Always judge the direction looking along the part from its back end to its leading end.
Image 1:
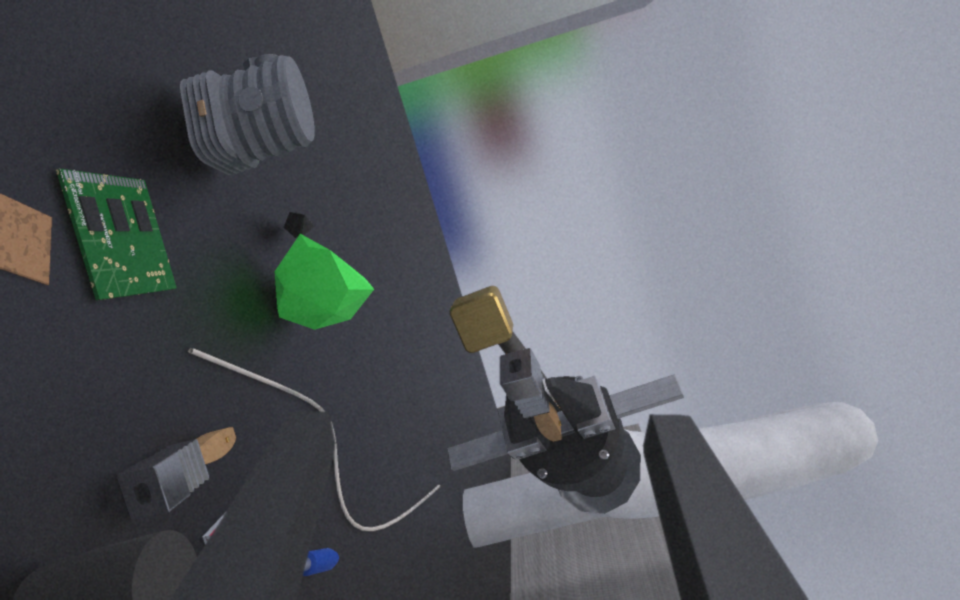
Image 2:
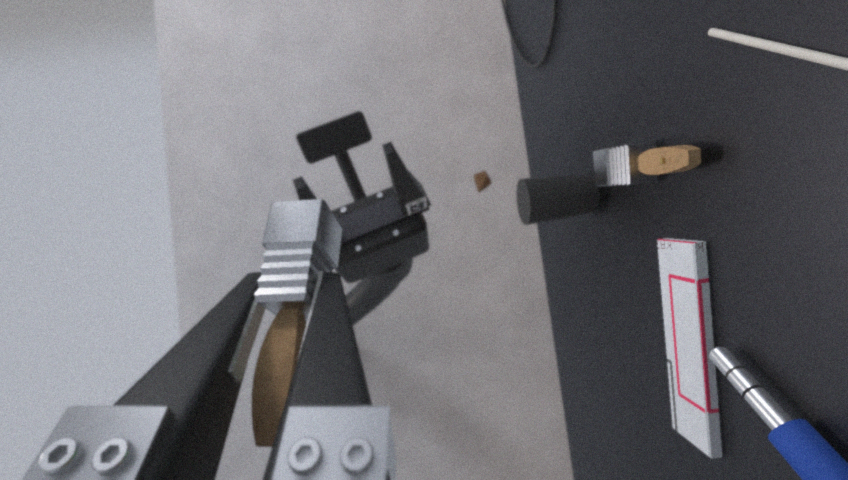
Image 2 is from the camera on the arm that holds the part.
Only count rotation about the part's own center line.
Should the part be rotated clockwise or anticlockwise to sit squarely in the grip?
clockwise
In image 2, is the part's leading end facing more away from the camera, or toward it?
away
